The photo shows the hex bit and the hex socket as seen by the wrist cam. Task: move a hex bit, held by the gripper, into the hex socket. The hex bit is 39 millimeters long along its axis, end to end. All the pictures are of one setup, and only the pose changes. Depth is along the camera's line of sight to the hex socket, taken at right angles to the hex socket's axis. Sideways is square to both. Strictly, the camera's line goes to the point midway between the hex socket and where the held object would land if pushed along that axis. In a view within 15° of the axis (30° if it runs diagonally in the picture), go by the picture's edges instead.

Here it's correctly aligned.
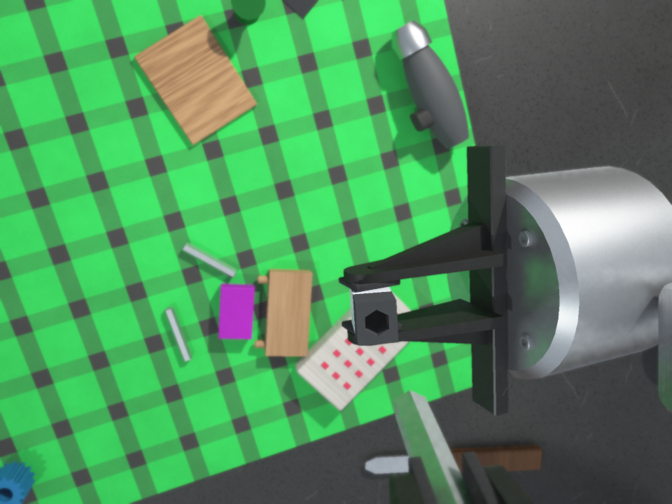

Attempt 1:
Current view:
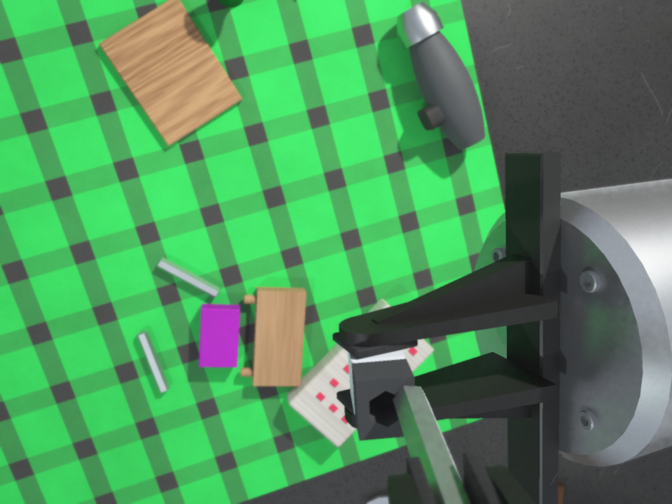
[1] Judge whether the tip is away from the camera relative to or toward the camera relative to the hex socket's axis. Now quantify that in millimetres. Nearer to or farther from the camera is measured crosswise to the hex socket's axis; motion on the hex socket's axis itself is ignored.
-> toward, 0.5 mm

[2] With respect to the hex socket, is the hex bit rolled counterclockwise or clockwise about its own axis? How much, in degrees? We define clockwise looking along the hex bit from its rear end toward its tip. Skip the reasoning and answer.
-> counterclockwise, 22°
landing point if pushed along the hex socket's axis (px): (409, 398)

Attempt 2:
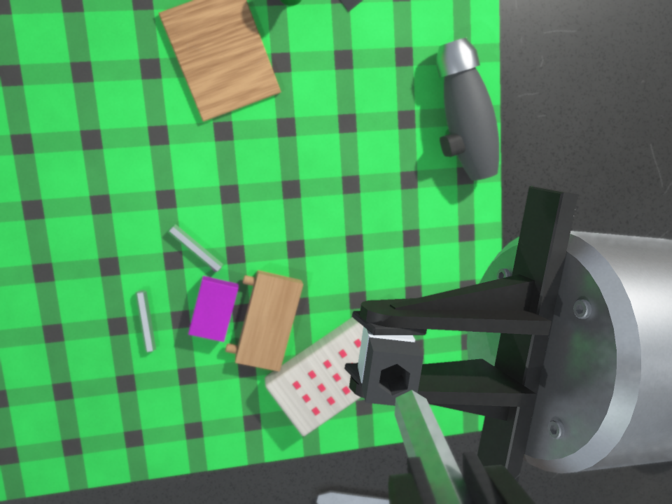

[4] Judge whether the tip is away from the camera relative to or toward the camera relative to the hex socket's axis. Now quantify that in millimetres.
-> toward, 2.2 mm

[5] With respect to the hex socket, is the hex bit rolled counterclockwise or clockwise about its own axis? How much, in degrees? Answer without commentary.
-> counterclockwise, 4°
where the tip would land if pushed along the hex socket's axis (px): (396, 369)

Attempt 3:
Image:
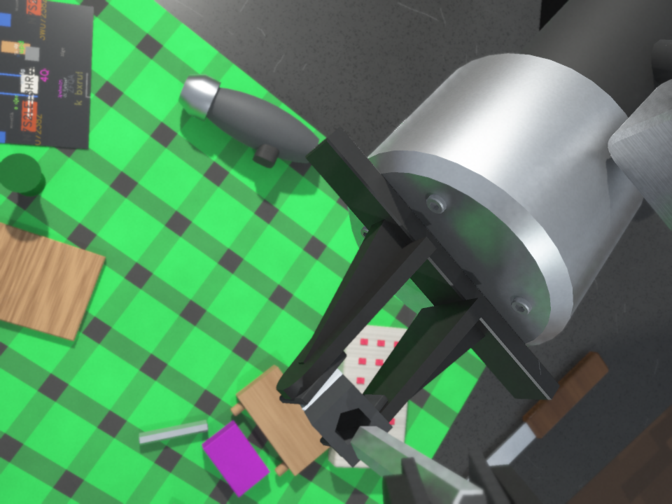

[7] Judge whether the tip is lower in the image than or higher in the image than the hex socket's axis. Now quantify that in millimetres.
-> lower, 1.7 mm

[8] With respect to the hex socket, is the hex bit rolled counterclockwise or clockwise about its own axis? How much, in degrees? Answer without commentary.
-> clockwise, 18°
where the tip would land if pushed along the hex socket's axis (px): (360, 433)
